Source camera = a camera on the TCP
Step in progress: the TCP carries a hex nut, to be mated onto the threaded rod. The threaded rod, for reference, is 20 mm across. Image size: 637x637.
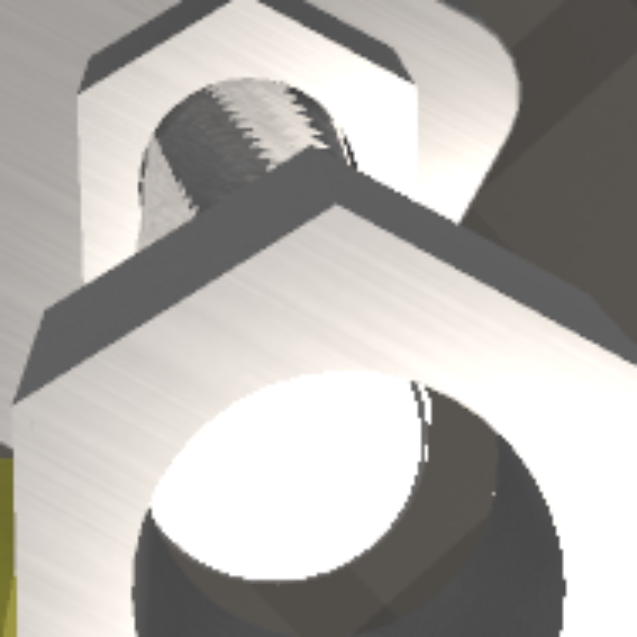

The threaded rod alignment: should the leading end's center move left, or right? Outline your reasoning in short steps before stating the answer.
Leading end at (320, 458), threaded rod at (274, 439)
Gap along the axis ≈ 4.5 mm
Pushed straight on, it lands at (315, 424)
Its miss has a component of 42.8 px right
Scale that way ≈ 16.17 px/mm
Offset = 42.8 / 16.17 = 2.6 mm
Answer: left
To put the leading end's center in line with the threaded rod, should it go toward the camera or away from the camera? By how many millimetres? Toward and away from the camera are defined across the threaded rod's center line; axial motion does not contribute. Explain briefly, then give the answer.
Leading end at (320, 458), threaded rod at (274, 439)
Gap along the axis ≈ 4.5 mm
Pushed straight on, it lands at (315, 424)
Its miss has a component of 9.7 px toward the camera
Scale that way ≈ 15.69 px/mm
Offset = 9.7 / 15.69 = 0.6 mm
Answer: away, 0.6 mm
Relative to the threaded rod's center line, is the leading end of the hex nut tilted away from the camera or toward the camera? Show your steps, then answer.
If it were straight, the hex nut would be seen about 26° from end-on
It's seen about 21° from end-on
Its rear end leans 26 - 21 = 5° toward the camera, so its leading end points away from the camera
Answer: away
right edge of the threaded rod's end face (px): (419, 421)
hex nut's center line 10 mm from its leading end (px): (336, 529)
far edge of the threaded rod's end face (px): (292, 578)
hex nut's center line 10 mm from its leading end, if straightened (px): (335, 547)
